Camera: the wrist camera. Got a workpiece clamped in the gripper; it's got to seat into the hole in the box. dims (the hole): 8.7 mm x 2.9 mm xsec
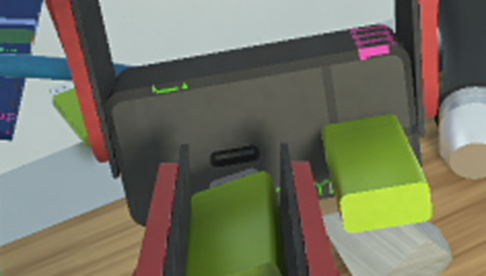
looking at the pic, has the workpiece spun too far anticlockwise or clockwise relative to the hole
anticlockwise
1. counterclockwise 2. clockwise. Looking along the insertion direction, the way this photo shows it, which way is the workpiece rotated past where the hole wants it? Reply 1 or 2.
1
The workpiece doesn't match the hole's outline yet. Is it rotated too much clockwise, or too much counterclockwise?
It's rotated too much counterclockwise.
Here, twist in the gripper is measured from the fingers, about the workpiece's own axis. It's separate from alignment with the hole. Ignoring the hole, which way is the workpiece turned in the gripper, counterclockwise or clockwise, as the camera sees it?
It's turned counterclockwise in the gripper.
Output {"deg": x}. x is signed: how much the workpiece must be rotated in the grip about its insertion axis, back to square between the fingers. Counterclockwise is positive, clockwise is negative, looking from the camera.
{"deg": -19.6}
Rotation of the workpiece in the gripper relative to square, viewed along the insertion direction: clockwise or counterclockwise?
Counterclockwise
